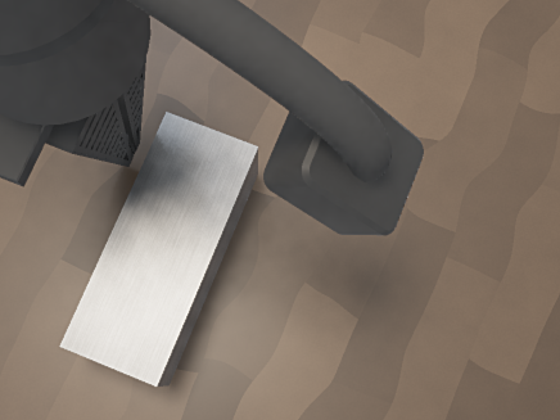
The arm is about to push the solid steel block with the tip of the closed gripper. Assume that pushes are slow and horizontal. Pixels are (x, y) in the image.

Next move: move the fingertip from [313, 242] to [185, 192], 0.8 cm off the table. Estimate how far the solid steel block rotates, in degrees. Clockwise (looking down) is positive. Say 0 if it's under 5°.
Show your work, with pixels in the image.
In the image, it goes mostly left.
The center of mass is at [167, 252]. Projected to the push's height, it's at [170, 257].
The push's line passes above the center of mass.
Pushing left, above the center of mass, turns it counterclockwise.
Answer: -32
